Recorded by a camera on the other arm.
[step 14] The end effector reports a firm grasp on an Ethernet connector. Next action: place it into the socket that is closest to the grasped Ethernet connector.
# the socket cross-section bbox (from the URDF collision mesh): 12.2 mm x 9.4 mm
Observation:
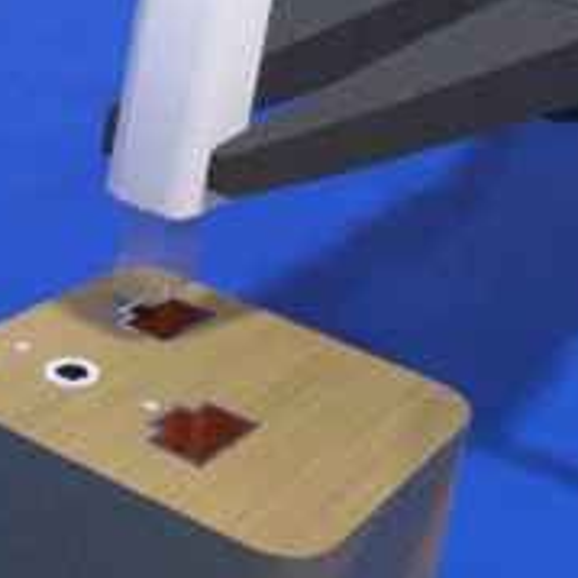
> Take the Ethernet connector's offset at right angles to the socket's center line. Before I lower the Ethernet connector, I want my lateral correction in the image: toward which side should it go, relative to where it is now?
The right.
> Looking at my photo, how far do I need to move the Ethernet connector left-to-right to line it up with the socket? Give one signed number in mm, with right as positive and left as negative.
+2.7 mm
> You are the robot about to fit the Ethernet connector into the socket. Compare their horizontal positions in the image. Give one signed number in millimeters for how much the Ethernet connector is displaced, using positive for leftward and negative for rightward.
+2.7 mm
